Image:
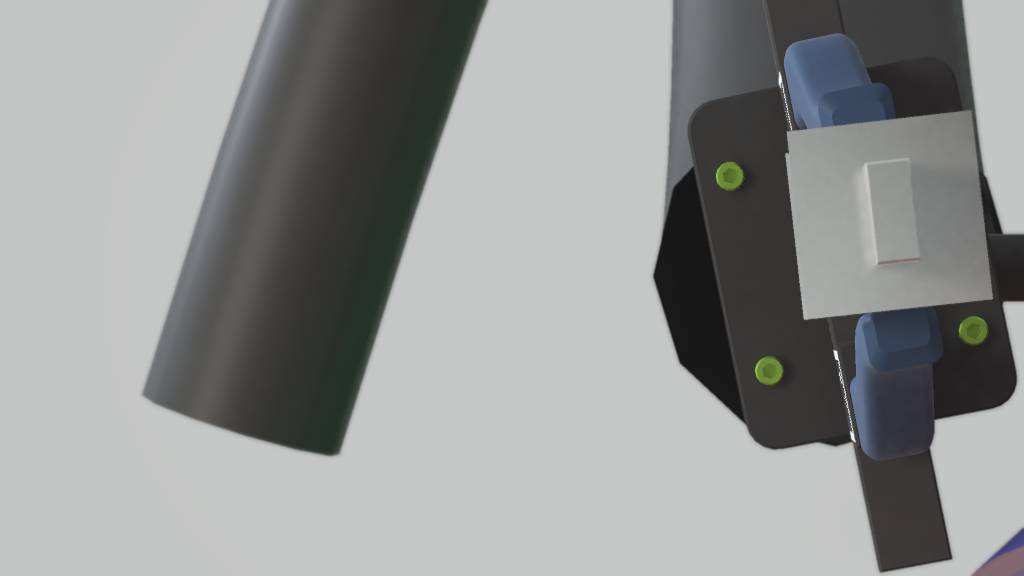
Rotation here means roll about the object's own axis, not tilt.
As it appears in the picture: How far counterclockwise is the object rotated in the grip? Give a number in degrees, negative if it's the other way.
-5
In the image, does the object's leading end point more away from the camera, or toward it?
Toward
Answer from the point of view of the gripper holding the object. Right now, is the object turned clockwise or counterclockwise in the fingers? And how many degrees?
Counterclockwise, 5°
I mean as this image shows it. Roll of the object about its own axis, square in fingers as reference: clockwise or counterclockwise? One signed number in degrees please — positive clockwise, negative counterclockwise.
5
